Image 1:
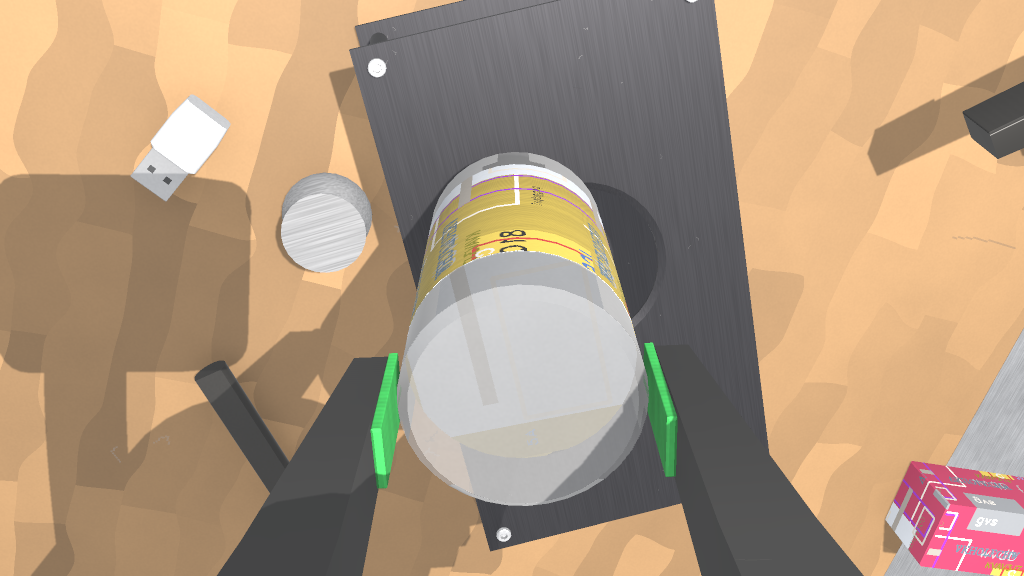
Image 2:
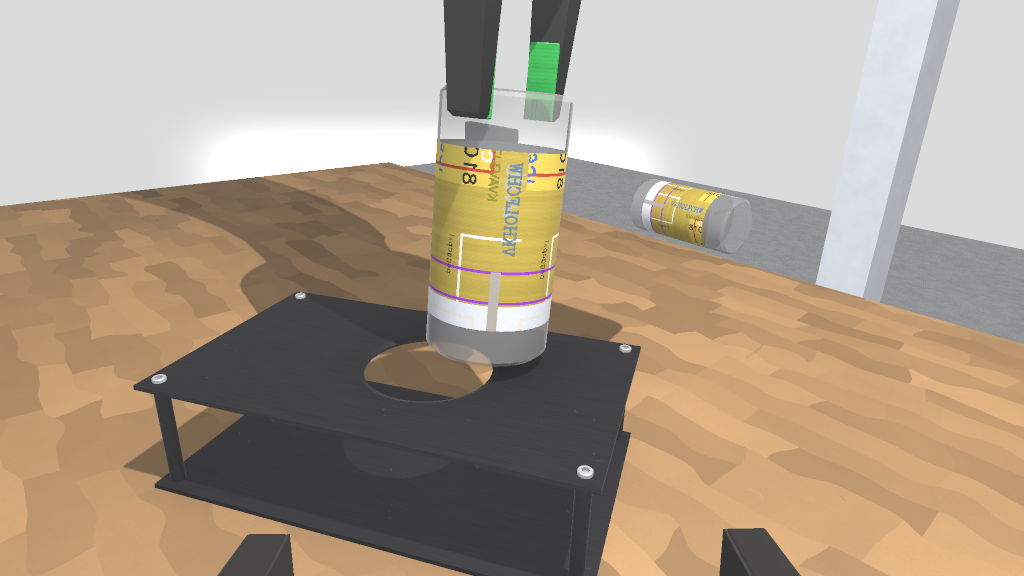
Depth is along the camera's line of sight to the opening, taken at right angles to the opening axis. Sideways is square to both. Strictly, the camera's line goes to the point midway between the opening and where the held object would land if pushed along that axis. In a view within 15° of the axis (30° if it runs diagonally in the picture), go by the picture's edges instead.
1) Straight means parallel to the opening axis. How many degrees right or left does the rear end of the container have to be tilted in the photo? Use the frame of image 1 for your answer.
5° right.
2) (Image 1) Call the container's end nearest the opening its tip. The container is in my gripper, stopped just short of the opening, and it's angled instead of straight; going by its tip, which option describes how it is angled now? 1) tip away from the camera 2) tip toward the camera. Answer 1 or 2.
1
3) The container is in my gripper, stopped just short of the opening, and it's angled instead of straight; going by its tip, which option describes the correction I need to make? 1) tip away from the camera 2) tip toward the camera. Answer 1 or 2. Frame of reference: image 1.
2
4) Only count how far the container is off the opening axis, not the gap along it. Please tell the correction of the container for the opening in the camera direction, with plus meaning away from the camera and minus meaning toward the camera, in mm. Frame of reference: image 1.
+18.9 mm
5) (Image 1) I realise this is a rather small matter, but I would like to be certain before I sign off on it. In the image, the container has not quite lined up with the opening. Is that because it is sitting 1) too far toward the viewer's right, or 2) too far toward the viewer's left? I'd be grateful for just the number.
2
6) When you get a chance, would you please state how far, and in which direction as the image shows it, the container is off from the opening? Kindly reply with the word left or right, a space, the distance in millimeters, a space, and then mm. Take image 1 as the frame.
left 11.2 mm
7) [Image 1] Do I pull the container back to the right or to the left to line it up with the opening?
right
